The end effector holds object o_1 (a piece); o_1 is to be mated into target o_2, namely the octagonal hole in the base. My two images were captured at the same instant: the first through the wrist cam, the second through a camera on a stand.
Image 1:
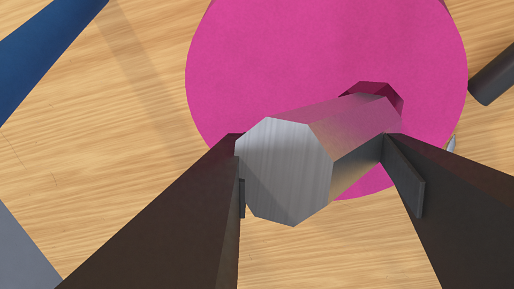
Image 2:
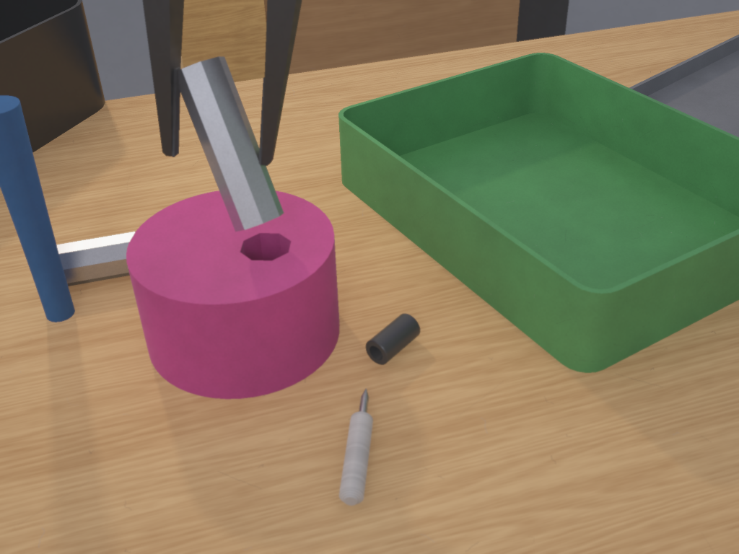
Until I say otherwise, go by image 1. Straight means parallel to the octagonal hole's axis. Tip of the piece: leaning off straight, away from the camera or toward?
Away
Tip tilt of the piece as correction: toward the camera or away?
As correction, the tip should be tilted 27° toward the camera.
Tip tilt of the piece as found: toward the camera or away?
As found, the tip is tilted 27° away from the camera.
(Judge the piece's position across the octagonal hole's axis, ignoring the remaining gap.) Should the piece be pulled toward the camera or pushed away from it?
pushed
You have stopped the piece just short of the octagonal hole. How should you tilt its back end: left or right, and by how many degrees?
Right, 14°
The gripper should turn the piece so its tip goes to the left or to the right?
So the tip goes to the left.
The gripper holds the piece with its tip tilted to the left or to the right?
The tip is tilted to the right.
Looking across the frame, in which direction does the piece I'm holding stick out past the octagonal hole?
To the left.
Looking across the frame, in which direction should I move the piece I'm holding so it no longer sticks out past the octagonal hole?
To the right.
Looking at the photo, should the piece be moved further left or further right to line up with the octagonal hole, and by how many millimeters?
Further right, 1.1 mm
